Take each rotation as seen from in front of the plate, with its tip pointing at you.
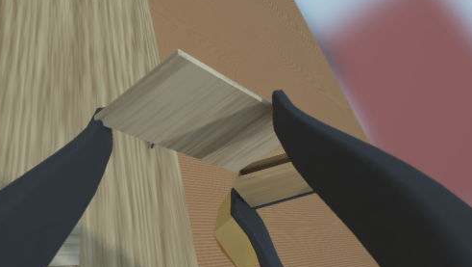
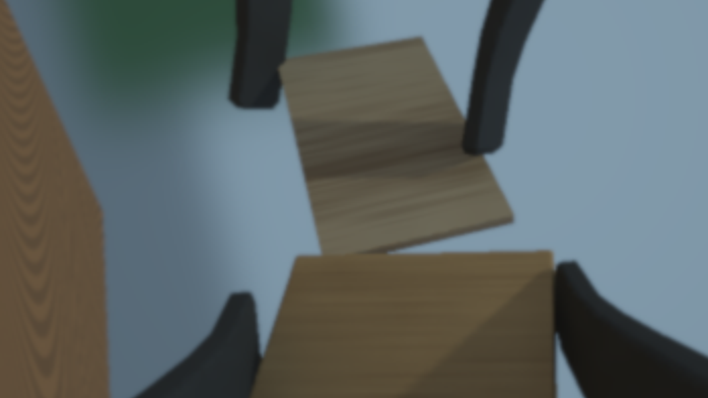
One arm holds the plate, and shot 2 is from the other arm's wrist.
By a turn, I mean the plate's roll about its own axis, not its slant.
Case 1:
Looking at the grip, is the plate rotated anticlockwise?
No
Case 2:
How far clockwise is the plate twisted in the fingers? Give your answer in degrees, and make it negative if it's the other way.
7
